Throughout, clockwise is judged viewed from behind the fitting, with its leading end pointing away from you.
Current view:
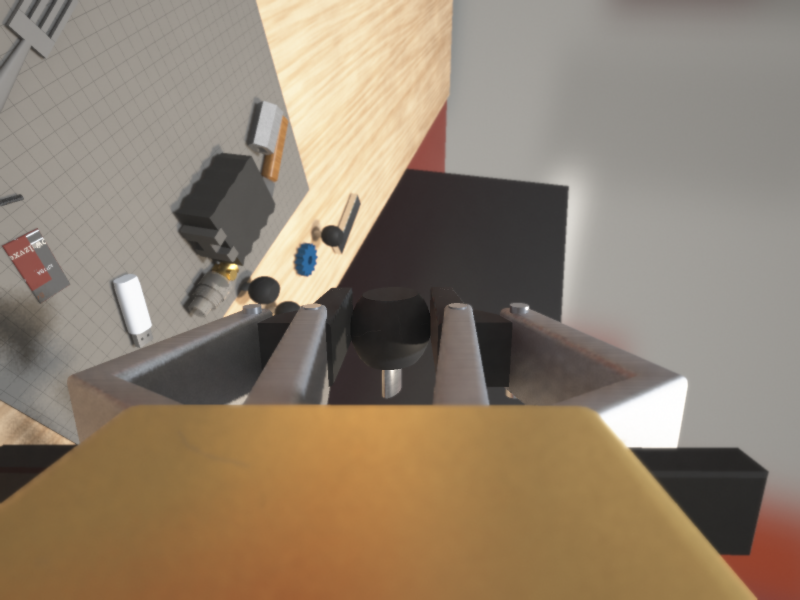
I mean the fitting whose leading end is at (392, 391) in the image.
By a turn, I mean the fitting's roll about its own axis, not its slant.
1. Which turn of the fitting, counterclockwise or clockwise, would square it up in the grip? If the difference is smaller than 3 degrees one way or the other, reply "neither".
counterclockwise
